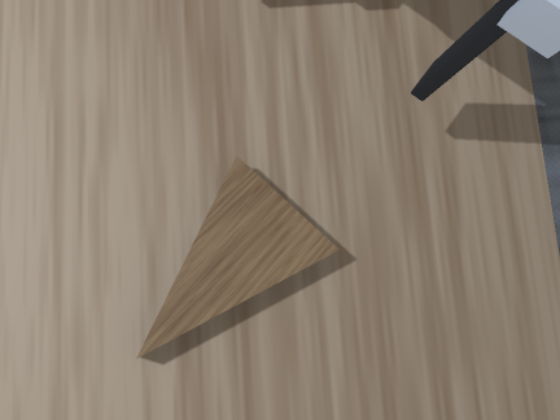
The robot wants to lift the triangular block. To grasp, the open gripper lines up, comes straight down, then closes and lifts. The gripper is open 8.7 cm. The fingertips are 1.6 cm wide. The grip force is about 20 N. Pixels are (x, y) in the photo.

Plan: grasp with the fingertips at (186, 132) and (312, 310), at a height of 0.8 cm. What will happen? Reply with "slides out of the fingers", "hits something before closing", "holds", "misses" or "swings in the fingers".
holds
